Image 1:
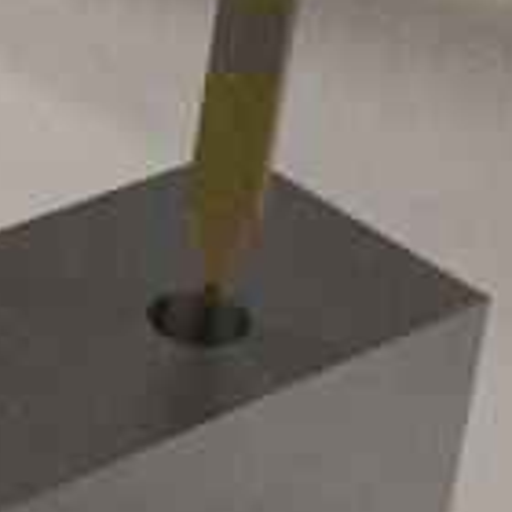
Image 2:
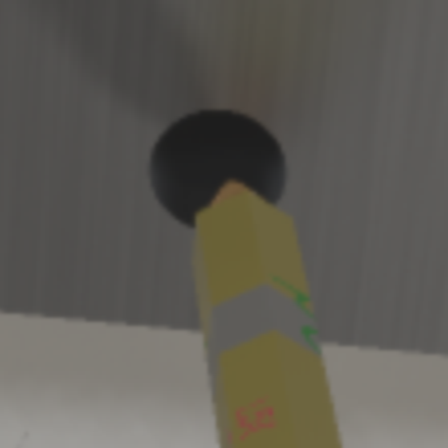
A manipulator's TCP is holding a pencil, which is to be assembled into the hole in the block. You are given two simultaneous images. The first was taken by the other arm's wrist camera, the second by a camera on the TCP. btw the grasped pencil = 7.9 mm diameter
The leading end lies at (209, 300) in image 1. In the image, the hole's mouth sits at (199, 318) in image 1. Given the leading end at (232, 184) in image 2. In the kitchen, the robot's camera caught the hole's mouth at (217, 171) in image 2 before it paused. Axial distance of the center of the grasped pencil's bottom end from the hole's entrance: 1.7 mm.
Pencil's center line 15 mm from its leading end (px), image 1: (233, 158)
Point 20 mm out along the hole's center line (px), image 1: (221, 136)
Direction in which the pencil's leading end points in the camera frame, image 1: [-0.15, 0.89, 0.43]
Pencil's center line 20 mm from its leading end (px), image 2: (253, 303)
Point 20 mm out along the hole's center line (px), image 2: (206, 300)
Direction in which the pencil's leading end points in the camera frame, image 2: [-0.13, -0.43, 0.89]
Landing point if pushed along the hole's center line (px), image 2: (232, 173)
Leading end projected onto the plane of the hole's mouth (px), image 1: (207, 315)

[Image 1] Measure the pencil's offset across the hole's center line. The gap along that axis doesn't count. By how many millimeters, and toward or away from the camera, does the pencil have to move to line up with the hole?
0.8 mm toward the camera.

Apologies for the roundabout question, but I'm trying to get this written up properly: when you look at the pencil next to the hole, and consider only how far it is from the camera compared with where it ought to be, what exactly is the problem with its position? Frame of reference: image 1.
It's too far from the camera

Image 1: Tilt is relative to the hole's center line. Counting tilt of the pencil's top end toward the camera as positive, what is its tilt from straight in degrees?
-6°

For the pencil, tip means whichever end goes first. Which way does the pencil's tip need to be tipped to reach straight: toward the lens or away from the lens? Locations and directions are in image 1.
Away from the lens, by 6°.

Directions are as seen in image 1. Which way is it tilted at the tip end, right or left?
left

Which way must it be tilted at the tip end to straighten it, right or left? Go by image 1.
right
